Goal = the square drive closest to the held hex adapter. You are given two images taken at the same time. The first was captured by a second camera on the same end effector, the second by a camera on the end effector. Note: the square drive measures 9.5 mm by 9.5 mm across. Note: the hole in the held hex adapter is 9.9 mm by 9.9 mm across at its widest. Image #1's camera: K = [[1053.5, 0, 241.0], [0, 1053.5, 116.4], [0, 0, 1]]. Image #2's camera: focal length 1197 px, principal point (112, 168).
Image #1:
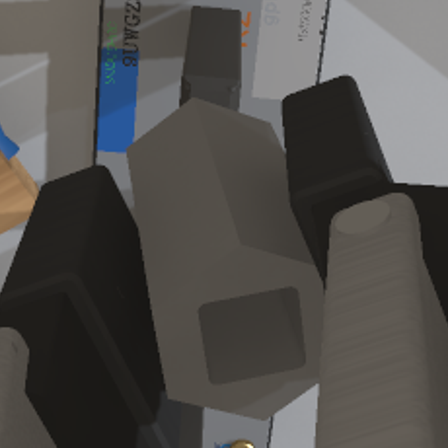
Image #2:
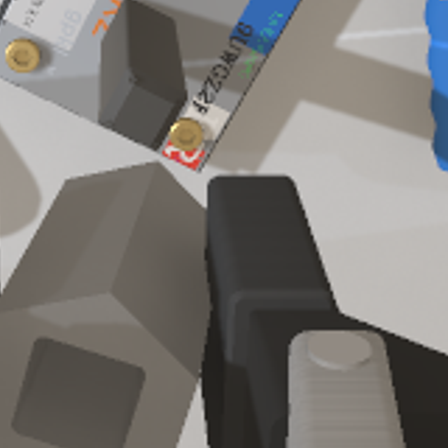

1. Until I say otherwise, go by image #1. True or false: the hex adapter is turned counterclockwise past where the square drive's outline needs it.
True
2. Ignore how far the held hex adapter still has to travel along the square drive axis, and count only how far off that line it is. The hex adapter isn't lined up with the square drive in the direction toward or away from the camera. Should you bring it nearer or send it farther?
Farther
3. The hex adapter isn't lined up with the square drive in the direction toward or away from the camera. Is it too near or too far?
Too near
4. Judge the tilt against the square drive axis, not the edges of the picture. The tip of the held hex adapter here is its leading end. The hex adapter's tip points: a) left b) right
a
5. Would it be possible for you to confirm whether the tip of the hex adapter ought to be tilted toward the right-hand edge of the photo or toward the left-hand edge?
It ought to be tilted toward the right-hand edge.
